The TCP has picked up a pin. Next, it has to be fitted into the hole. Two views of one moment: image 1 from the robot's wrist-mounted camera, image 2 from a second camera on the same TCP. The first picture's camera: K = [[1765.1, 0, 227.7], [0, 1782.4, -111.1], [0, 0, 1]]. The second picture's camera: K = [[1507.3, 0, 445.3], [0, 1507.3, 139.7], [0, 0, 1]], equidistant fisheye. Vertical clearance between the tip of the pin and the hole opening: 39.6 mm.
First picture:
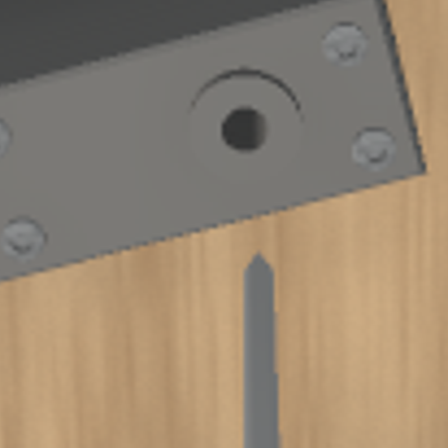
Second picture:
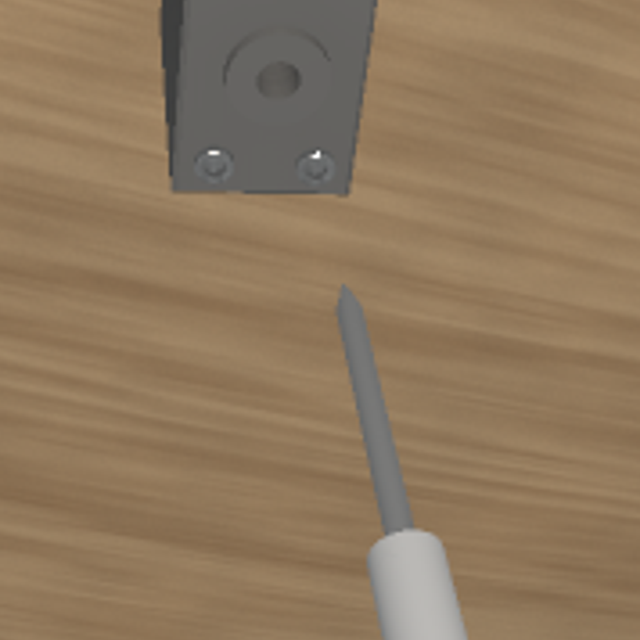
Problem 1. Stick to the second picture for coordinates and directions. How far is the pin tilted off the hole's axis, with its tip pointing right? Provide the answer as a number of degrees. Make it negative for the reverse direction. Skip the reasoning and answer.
0

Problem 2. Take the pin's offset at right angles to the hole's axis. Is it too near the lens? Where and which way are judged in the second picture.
No

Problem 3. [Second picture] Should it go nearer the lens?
Yes
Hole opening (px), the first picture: (245, 129)
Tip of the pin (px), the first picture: (258, 254)
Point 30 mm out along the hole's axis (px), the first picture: (245, 244)
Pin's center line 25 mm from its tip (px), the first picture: (261, 391)
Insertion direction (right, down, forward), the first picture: [0.01, -0.26, 0.96]
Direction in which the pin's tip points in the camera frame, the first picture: [0.01, -0.26, 0.96]
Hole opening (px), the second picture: (278, 80)
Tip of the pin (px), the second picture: (343, 285)
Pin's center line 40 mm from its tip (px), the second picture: (406, 561)
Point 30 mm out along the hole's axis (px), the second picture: (305, 216)
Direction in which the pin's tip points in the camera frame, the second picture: [-0.19, -0.54, 0.82]
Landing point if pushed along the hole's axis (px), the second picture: (302, 96)
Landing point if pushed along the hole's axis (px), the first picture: (255, 100)
